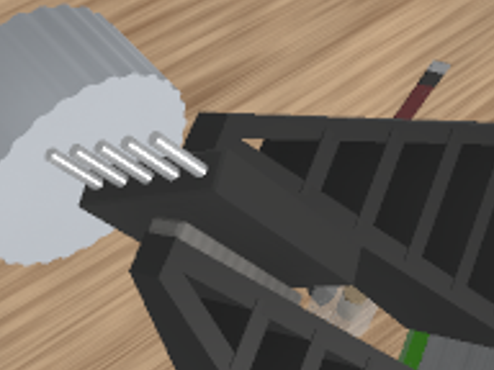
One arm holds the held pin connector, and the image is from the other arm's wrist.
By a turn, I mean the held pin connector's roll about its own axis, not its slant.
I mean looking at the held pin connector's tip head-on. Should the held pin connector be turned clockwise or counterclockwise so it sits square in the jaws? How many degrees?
11° clockwise

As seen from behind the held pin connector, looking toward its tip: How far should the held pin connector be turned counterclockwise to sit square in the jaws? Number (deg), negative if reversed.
11

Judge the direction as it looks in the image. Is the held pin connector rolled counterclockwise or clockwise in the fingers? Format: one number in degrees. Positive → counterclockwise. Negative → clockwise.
11
